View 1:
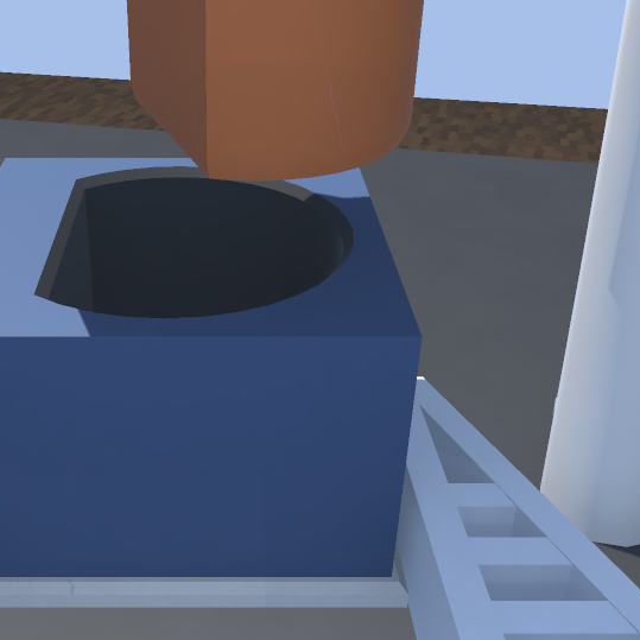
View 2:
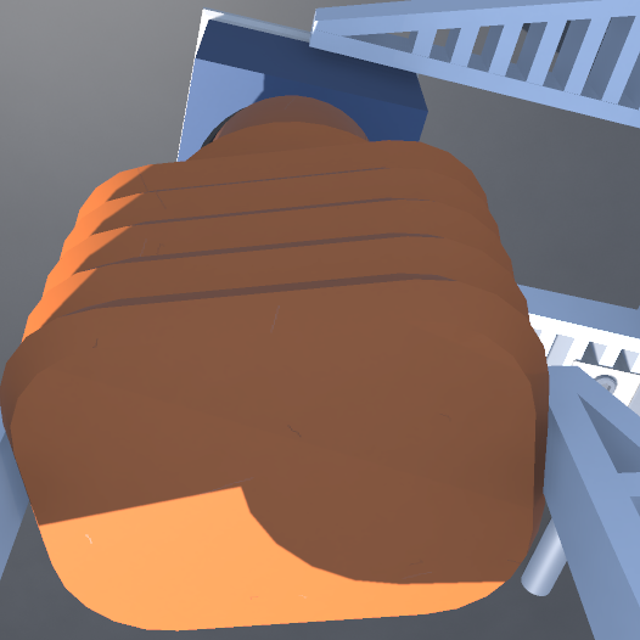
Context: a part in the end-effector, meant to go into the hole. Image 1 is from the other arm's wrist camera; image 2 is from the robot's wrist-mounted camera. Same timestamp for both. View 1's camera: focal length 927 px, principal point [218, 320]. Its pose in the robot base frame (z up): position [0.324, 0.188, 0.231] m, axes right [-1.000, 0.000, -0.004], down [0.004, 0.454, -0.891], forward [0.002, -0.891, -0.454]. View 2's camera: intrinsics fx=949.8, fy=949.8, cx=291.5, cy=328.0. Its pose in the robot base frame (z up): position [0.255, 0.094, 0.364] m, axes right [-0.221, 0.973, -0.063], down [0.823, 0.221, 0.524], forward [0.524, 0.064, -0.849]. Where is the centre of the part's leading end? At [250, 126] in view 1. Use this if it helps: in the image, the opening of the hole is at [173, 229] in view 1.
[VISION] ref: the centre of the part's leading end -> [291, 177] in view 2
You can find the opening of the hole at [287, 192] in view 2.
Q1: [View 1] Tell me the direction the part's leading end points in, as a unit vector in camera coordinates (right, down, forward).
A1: [0.00, 0.87, 0.50]

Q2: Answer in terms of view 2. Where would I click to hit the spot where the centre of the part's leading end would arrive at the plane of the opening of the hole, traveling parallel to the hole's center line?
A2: [292, 154]

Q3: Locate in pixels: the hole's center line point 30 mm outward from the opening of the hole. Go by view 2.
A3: [283, 267]

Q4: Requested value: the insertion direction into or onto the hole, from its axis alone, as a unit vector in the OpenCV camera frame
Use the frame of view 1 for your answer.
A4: [0.00, 0.87, 0.50]

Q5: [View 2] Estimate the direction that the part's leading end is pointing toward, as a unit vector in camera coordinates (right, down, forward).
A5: [0.01, -0.53, 0.85]

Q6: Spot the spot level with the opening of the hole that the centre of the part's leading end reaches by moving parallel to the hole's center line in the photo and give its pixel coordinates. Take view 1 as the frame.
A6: [248, 226]

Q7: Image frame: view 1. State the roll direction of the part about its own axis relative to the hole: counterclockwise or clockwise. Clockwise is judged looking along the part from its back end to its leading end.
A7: Counterclockwise

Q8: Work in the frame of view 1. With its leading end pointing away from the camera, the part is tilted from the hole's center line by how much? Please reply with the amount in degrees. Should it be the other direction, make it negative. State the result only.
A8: 0

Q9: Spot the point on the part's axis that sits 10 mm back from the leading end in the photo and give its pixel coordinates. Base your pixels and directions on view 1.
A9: [252, 21]
